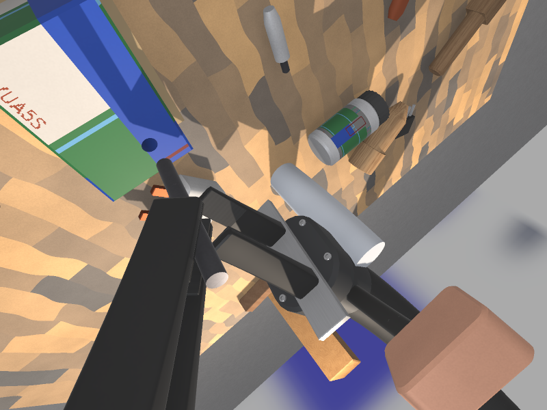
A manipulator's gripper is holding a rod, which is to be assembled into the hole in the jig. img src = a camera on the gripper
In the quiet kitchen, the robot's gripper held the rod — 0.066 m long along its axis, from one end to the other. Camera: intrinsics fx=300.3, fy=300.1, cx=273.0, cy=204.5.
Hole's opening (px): (149, 145)
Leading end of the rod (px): (164, 165)
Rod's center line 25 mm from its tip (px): (179, 198)
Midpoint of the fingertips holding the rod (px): (185, 212)
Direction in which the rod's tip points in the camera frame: [-0.47, -0.59, 0.66]
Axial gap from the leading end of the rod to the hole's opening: 12.8 mm
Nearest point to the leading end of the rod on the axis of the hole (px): (160, 160)
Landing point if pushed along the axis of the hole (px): (154, 149)
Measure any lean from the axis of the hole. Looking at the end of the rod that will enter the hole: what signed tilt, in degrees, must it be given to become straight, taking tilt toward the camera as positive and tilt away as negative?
6.9°
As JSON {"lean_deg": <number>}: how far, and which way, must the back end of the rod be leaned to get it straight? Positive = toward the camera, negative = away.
{"lean_deg": -6.9}
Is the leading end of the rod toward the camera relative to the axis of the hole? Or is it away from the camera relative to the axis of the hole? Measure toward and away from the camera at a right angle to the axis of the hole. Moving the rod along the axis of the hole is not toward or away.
Away
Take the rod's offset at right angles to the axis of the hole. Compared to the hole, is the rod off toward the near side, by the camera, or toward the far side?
Toward the far side, 3.3 mm.
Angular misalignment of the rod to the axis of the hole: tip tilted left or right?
Right
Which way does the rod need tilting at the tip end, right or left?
Left
